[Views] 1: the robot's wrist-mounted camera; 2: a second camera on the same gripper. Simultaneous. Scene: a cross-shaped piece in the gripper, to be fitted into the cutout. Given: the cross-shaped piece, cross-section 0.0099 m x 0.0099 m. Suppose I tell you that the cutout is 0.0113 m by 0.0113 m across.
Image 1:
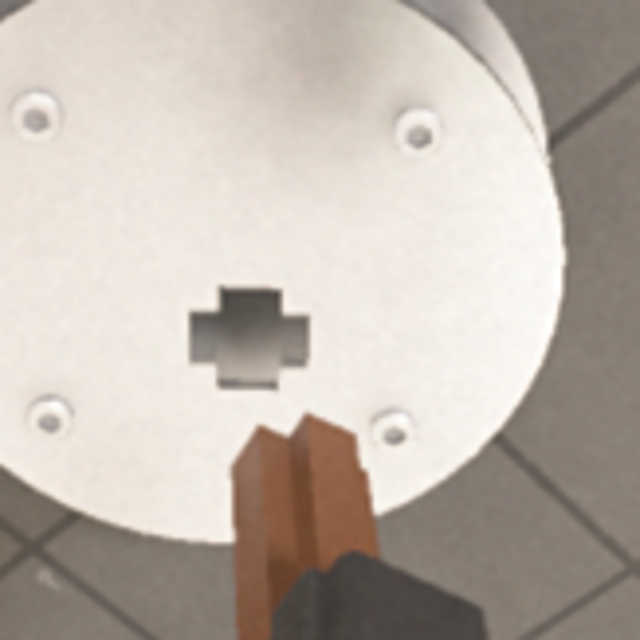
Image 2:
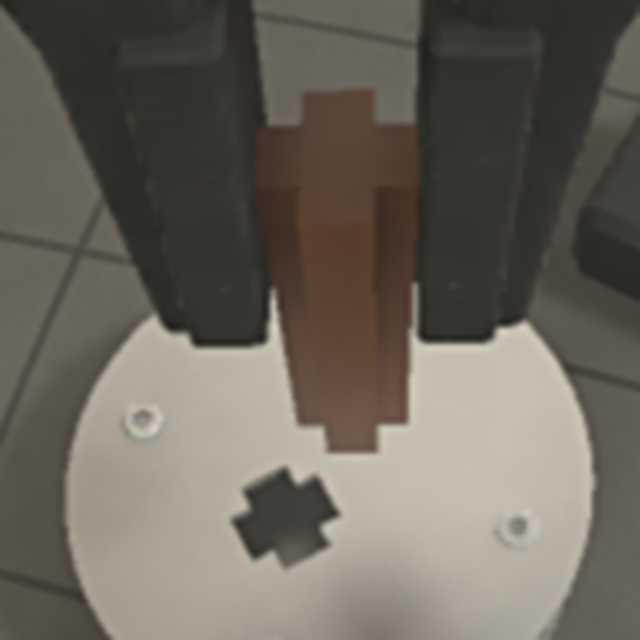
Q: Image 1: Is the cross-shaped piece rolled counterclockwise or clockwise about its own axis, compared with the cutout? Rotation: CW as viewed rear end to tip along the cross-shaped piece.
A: clockwise
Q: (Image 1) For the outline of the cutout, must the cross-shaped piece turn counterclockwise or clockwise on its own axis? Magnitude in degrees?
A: counterclockwise, 27°
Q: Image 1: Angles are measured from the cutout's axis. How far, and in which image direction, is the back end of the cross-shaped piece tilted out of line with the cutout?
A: 3° to the right
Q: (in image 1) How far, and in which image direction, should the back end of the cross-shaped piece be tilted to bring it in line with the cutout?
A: 3° to the left
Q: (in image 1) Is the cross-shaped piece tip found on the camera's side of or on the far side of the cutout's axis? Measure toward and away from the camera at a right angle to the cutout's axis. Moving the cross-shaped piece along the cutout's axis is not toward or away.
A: camera's side
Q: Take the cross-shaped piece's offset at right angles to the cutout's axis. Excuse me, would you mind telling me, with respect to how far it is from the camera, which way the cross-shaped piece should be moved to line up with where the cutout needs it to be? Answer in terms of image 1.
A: Farther from the camera
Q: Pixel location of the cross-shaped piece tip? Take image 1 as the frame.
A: (299, 468)
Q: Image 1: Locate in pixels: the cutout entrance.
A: (248, 339)
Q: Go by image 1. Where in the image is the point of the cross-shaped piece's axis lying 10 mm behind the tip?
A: (306, 547)
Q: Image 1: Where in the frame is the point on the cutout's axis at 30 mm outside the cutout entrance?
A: (238, 538)
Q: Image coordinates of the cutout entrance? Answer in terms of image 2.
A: (285, 516)
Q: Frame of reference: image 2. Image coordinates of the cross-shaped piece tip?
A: (352, 402)
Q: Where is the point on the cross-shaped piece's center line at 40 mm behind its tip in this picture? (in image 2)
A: (337, 166)
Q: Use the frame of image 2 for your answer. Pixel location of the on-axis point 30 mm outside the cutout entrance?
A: (251, 406)
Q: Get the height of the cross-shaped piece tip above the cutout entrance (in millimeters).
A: 31.0 mm
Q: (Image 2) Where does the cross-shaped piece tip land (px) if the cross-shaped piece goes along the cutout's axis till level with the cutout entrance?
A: (367, 518)
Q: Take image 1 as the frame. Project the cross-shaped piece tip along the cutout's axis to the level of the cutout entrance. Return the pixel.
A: (302, 265)
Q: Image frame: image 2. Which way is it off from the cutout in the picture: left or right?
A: Right
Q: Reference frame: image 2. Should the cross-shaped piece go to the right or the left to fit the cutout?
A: It should go to the left.
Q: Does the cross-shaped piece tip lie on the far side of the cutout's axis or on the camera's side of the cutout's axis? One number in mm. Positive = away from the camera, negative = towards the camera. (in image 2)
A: -2.3
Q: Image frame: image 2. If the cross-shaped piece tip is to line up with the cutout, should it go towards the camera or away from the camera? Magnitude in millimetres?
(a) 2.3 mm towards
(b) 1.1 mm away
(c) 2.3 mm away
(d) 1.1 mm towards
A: c
